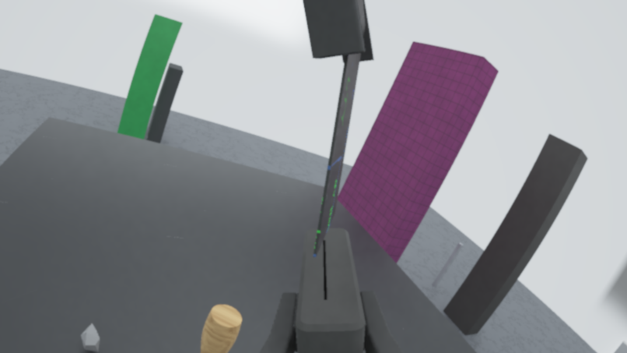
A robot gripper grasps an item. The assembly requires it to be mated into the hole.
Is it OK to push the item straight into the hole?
No. Swing the item's back end 10° left and 4° closer to the camera, pivoting on its tip. Roll it 9° counterclockwise, as seen from its back end. Move the item 0.7 mm left and 10.0 mm farther from the camera. Then slide it straight in.
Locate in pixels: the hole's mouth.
[324, 265]
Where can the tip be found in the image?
[325, 231]
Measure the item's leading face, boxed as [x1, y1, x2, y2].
[313, 214, 334, 256]
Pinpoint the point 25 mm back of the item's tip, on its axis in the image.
[336, 166]
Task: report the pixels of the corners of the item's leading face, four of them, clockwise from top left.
[332, 214], [334, 214], [316, 256], [313, 255]
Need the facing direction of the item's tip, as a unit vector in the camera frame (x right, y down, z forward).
[-0.15, 0.95, 0.26]
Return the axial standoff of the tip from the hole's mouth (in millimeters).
19.8
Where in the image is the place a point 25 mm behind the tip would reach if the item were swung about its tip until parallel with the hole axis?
[324, 166]
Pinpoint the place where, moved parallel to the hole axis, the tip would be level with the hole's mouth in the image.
[326, 276]
